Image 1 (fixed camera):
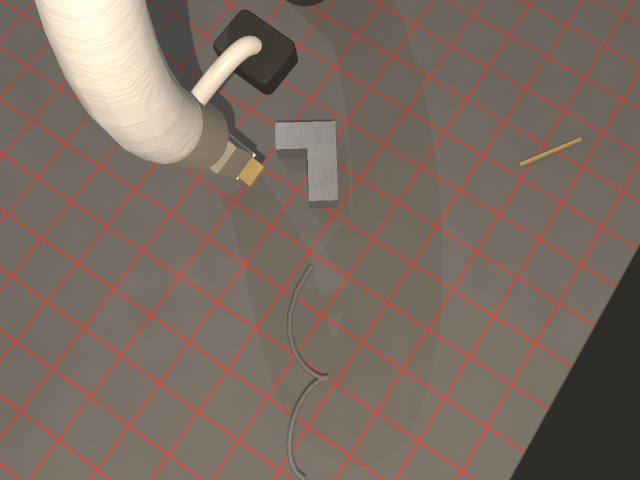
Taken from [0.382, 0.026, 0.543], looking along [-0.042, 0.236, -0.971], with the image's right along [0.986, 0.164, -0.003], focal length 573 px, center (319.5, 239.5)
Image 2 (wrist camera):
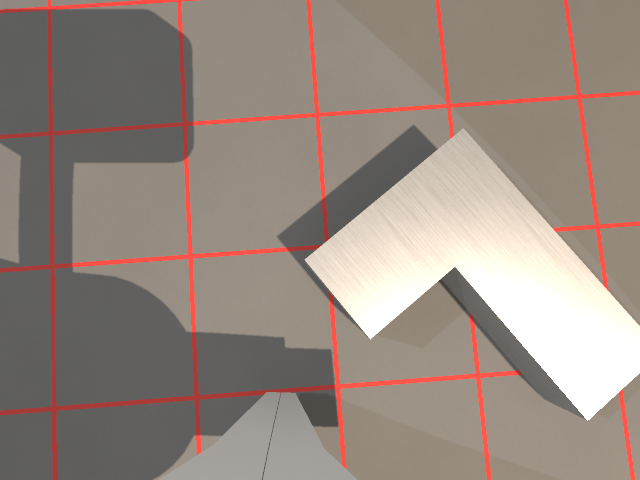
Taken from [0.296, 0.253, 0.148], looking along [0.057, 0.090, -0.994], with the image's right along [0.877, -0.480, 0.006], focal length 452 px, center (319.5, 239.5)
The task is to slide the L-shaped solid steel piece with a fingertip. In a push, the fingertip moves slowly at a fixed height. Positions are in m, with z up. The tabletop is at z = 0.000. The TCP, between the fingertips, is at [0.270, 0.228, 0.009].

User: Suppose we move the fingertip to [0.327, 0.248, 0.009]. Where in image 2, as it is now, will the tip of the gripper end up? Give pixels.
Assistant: [414, 254]

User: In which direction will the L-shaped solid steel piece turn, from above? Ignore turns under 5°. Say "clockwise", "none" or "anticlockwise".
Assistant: clockwise
